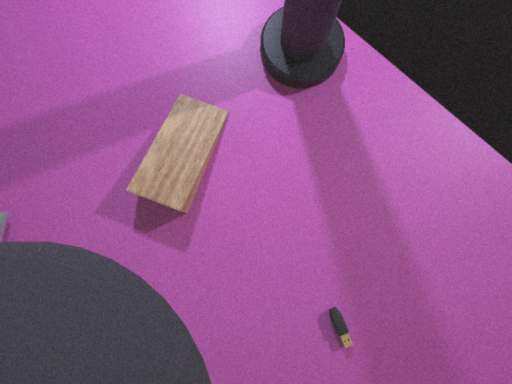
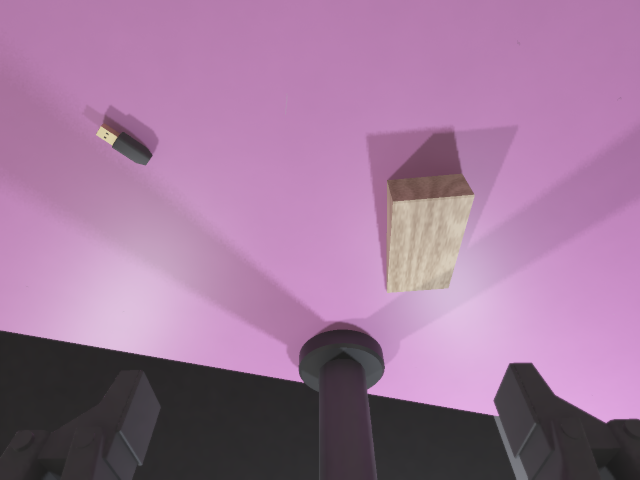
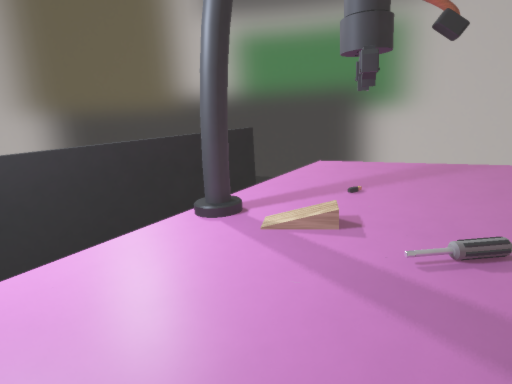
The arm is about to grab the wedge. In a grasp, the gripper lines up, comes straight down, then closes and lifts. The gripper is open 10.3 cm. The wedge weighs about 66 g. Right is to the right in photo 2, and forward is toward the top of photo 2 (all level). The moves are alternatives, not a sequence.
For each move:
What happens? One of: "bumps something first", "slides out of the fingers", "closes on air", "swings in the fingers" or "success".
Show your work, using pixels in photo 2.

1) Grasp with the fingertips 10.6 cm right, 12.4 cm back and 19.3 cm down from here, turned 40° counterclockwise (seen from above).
Open fingertips: (394, 294) and (499, 234)
Their height above the table: 0.8 cm
Way in: clear.
The fingers overlap it by 0.6 cm from their tips.
They meet a corner or a slope.
That's too steep for friction to hold.
Answer: slides out of the fingers

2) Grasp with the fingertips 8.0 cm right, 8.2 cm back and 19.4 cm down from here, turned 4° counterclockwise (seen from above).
Open fingertips: (356, 231) and (487, 221)
Their height above the table: 0.8 cm
Way in: clear.
The fingers overlap it by 1.5 cm from their tips.
Width at the pads: 5.5 cm
Once gripped, the pads press on it head-on.
Weight: about 66 g
Center of mass: (424, 230), 0.3 cm horizontally from the middle of where it's gripped
The pads can hold that.
Answer: success

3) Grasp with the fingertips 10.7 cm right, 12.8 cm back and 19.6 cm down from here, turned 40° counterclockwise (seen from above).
Open fingertips: (394, 296) and (498, 236)
Their height above the table: 0.6 cm
Way in: clear.
The fingers overlap it by 0.7 cm from their tips.
They meet a corner or a slope.
That's too steep for friction to hold.
Answer: slides out of the fingers

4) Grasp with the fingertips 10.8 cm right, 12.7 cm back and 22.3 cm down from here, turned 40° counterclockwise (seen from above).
Open fingertips: (392, 275) and (489, 217)
Their height above the table: -2.1 cm
Way in: a finger hits the wedge at (389, 288).
Answer: bumps something first

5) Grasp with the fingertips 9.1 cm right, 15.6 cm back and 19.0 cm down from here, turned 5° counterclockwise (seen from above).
Open fingertips: (364, 300) and (479, 290)
Their height above the table: 1.1 cm
Way in: clear.
Between the pads: nothing. They close 0.6 cm short of it.
Answer: closes on air

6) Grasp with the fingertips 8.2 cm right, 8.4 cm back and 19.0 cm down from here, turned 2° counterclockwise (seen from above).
Open fingertips: (358, 235) and (489, 228)
Their height above the table: 1.2 cm
Way in: clear.
The fingers overlap it by 1.1 cm from their tips.
Width at the pads: 5.6 cm
Once gripped, the pads press on it head-on.
Weight: about 66 g
Center of mass: (424, 230), 0.1 cm horizontally from the middle of where it's gripped
The pads can hold that.
Answer: success
